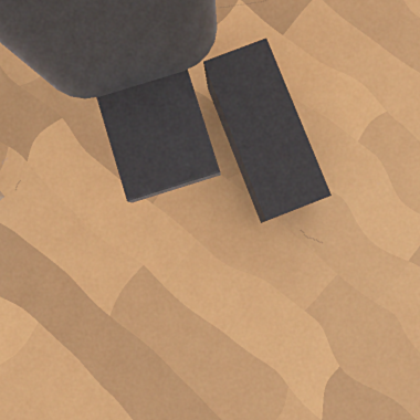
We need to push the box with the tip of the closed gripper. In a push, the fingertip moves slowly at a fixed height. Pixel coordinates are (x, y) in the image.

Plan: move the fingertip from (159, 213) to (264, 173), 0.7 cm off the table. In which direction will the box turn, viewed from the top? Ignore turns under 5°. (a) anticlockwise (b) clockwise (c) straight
a
